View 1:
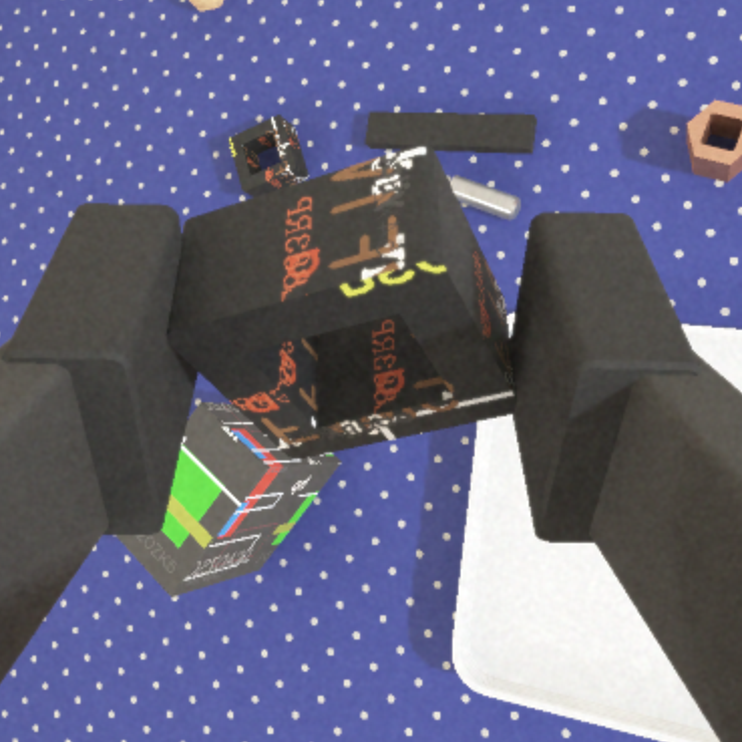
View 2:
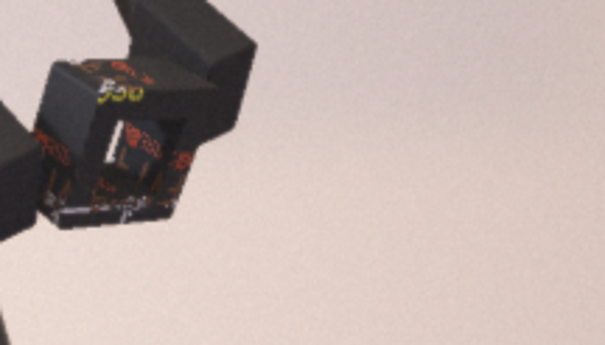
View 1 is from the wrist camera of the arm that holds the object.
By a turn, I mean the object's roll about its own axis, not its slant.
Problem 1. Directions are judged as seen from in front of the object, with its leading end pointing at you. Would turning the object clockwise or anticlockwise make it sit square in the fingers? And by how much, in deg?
24.1 degrees anticlockwise
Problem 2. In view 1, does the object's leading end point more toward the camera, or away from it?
away
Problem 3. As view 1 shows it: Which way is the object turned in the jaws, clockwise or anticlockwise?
anticlockwise
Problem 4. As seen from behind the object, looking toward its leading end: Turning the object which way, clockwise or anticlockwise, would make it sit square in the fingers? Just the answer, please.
clockwise
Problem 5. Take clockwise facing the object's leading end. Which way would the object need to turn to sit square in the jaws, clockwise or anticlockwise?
anticlockwise
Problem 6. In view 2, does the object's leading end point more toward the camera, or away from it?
toward
